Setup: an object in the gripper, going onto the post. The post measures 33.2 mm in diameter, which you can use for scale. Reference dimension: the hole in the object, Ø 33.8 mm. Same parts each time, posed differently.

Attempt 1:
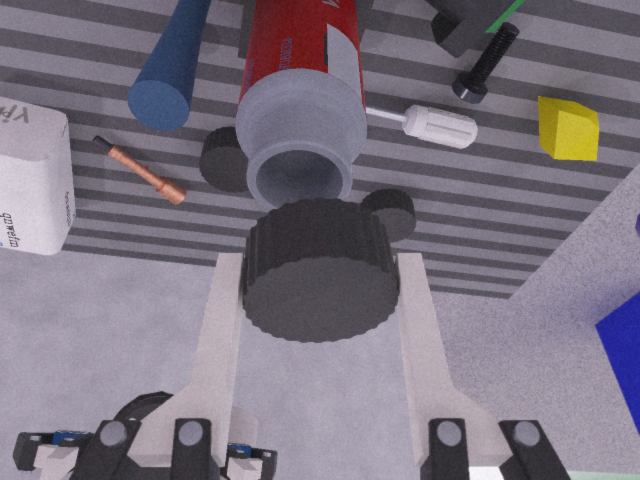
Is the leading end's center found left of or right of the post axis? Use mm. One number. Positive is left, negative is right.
-6

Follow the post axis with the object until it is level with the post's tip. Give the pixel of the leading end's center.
(317, 182)

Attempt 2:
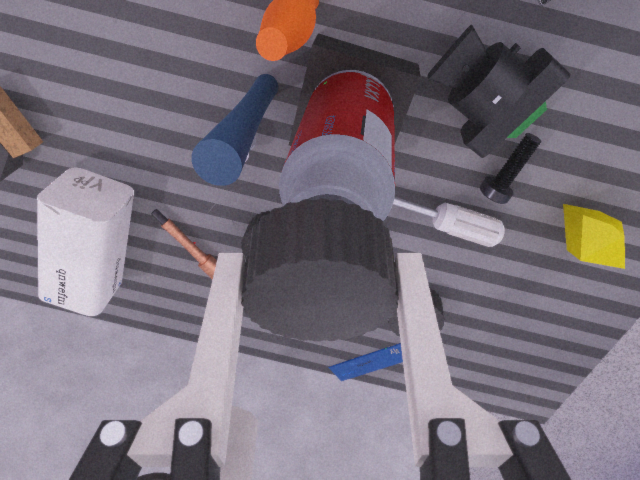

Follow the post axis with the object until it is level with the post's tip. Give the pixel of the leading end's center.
(331, 191)

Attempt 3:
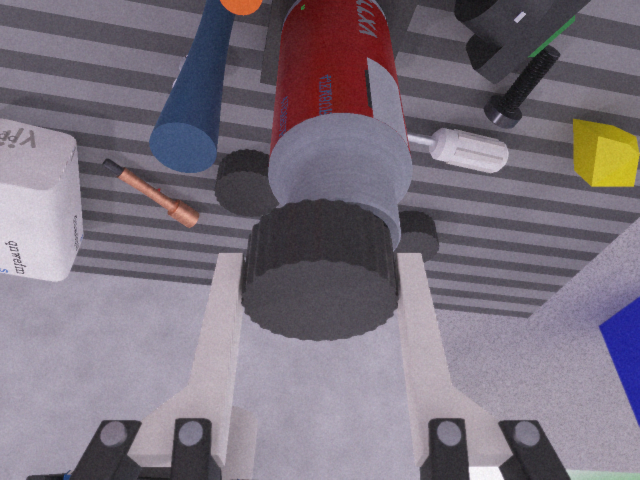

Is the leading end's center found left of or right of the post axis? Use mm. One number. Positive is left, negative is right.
6

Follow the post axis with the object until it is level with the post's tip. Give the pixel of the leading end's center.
(319, 238)

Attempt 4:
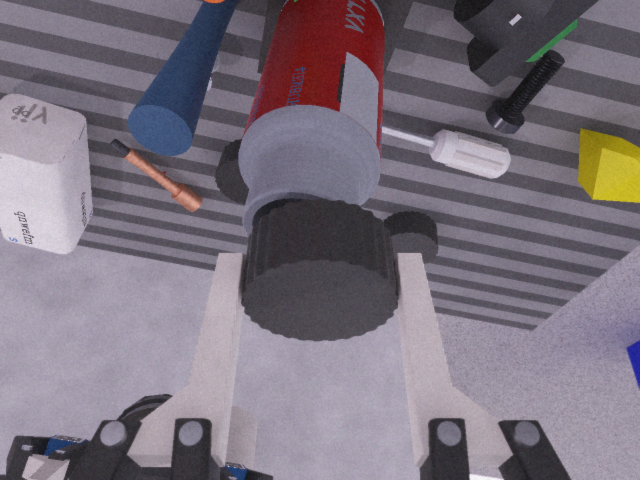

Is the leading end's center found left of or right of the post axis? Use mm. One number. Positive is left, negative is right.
-6

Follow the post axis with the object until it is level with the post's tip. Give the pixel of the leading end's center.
(322, 231)

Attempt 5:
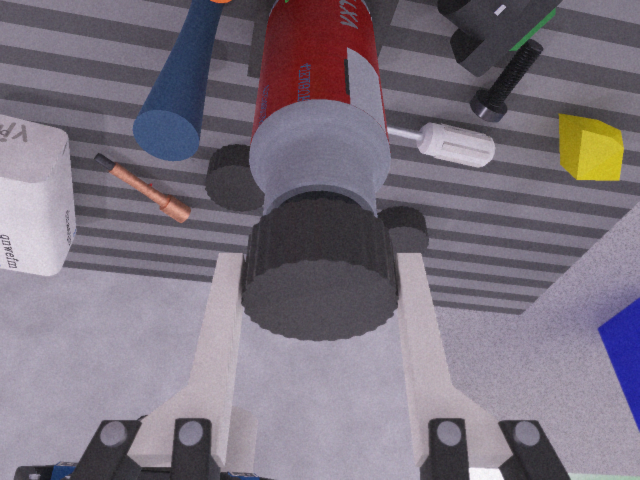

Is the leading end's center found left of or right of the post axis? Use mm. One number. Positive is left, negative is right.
0

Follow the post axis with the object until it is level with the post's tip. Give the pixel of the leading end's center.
(319, 223)

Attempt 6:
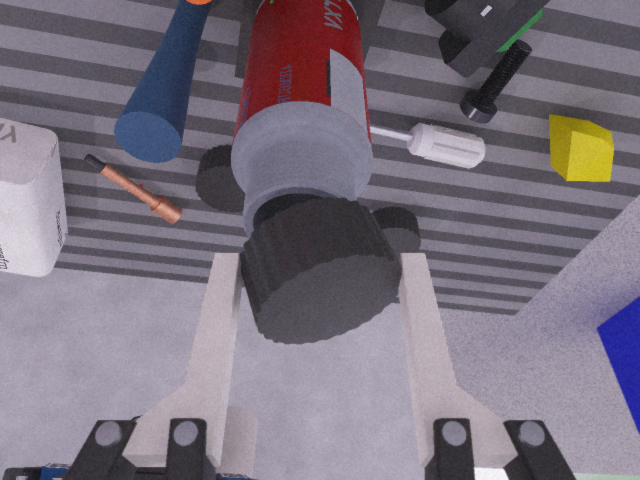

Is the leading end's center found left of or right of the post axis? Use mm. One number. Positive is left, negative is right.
-3

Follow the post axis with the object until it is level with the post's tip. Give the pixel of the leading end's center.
(310, 226)

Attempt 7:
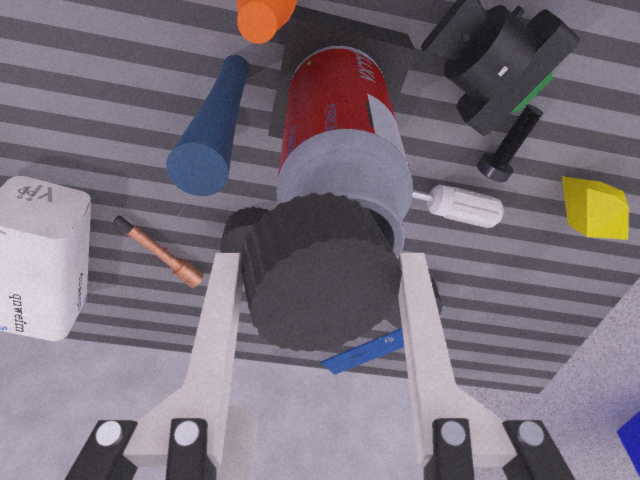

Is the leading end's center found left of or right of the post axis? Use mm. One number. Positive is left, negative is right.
11

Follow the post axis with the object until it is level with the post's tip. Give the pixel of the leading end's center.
(311, 236)
